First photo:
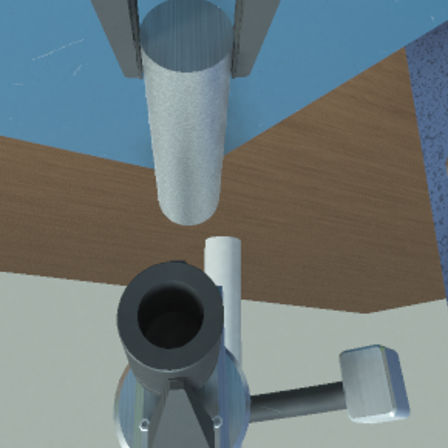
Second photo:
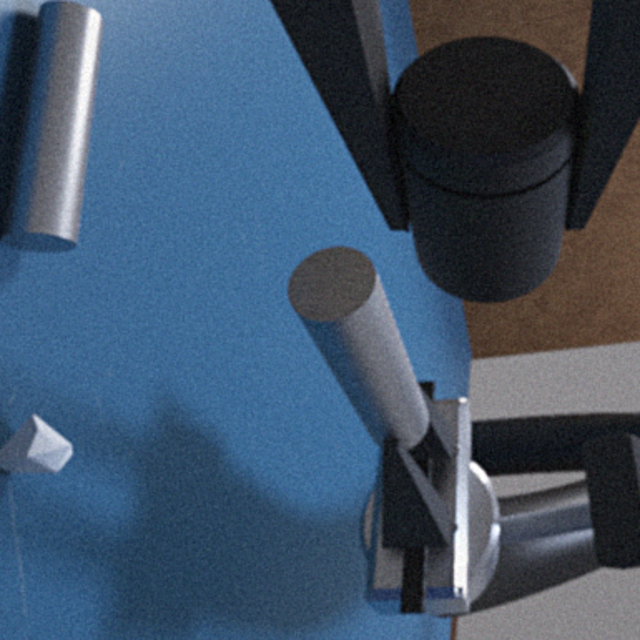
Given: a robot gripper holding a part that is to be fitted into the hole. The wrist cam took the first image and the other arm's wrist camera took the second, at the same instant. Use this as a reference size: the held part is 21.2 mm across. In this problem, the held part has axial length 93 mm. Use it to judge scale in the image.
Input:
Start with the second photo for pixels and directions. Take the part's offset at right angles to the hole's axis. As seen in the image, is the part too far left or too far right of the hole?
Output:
Too far left
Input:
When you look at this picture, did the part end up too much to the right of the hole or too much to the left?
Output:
left
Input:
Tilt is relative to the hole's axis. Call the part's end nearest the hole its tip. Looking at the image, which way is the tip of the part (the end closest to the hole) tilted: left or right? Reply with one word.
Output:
left
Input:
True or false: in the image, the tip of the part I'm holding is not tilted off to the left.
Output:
False
